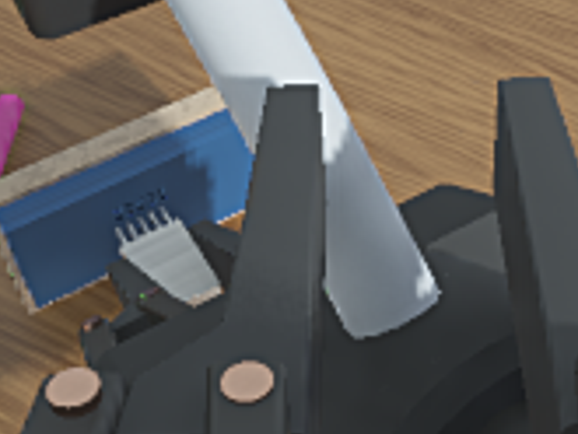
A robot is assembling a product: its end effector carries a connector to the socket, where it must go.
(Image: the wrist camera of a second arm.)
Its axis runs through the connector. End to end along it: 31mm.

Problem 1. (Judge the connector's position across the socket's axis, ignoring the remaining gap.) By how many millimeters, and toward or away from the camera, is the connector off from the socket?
2.8 mm away from the camera.
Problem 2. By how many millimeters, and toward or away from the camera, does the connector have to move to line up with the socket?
2.8 mm toward the camera.
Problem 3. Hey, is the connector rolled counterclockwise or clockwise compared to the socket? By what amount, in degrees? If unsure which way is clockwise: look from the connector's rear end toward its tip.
0°
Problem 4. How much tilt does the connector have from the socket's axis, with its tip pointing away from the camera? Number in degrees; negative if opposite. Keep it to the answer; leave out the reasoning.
-7
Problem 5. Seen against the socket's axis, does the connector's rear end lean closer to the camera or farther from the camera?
farther
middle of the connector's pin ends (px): (139, 221)
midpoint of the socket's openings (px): (140, 204)
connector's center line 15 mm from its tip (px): (164, 260)
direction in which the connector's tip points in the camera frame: [-0.55, -0.76, 0.36]
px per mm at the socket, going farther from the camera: 2.1
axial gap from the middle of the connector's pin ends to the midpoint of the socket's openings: 2.9 mm
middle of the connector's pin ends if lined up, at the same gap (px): (145, 211)
